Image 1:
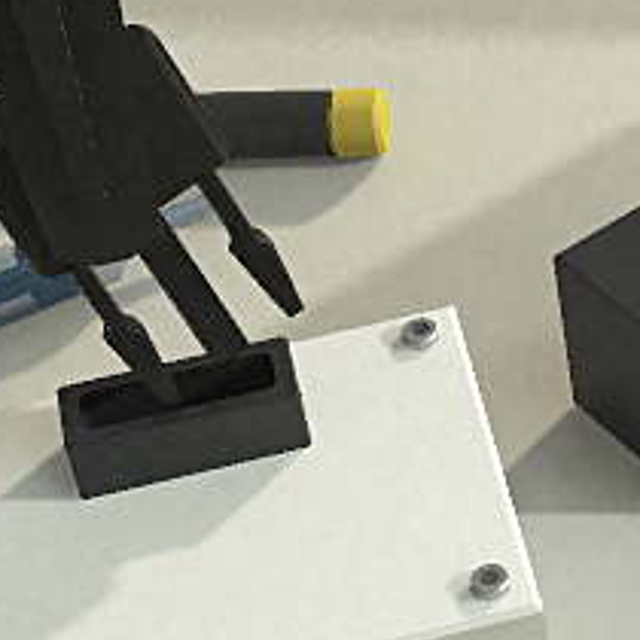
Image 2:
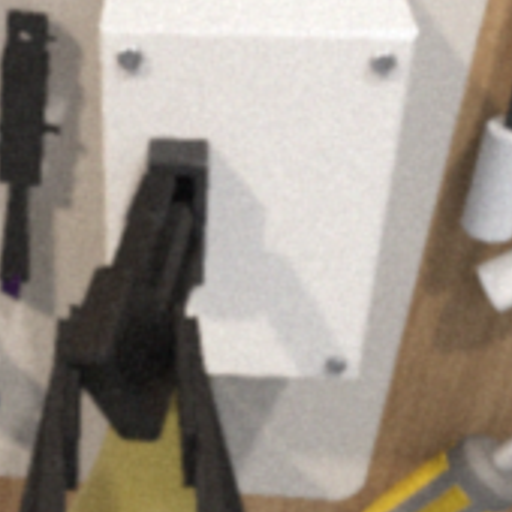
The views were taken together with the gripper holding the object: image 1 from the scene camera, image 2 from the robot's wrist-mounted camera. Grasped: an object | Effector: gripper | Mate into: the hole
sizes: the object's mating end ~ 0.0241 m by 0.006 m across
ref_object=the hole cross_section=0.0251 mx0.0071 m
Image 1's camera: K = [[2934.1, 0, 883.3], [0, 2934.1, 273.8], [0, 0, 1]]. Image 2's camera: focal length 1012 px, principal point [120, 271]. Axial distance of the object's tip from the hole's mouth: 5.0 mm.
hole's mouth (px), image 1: [177, 390]
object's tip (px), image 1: [228, 349]
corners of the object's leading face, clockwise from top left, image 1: [151, 390], [289, 292], [305, 307], [165, 406]
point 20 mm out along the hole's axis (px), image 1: [146, 278]
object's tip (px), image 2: [175, 210]
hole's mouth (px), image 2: [176, 227]
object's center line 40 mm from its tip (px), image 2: [116, 389]
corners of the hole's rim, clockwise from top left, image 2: [159, 173], [195, 174], [192, 278], [158, 277]
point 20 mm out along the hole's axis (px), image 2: [173, 289]
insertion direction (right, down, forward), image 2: [0.07, -0.60, 0.80]
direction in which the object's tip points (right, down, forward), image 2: [0.28, -0.79, 0.54]
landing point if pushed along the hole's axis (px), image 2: [176, 196]
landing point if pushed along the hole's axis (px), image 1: [235, 376]
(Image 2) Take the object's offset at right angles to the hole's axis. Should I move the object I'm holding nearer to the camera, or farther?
I should move it farther.
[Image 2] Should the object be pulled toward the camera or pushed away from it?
pushed
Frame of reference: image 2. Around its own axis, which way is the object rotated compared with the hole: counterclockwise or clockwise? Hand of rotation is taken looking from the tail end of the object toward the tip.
counterclockwise
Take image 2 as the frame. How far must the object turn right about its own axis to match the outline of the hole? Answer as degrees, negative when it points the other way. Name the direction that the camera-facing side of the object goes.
17.3
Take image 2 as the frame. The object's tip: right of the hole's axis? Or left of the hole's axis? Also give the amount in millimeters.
0 mm
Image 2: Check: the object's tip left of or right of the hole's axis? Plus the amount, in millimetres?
0 mm
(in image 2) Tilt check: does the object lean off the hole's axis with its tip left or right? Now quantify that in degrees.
right, 12.2 deg
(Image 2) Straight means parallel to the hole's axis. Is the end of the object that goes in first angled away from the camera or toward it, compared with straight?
toward
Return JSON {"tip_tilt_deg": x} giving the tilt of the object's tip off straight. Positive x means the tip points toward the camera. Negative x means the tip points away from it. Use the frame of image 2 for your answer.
{"tip_tilt_deg": 18.5}
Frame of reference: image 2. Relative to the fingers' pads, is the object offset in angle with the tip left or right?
right
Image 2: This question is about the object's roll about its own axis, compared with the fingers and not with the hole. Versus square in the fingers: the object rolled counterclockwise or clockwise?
counterclockwise
